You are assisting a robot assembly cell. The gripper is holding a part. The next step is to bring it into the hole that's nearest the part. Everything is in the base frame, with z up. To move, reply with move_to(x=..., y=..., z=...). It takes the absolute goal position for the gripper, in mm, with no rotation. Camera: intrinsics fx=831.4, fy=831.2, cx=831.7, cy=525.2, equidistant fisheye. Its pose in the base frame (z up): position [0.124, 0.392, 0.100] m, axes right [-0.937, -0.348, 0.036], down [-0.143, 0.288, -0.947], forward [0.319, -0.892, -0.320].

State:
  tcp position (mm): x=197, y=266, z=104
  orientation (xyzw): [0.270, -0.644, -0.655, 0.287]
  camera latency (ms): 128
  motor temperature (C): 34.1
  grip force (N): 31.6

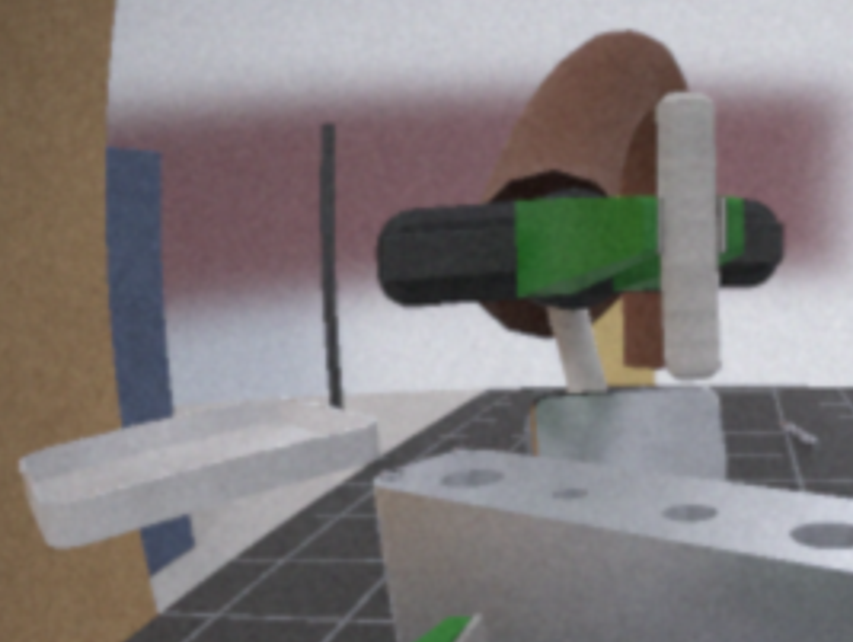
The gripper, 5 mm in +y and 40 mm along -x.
move_to(x=157, y=271, z=104)
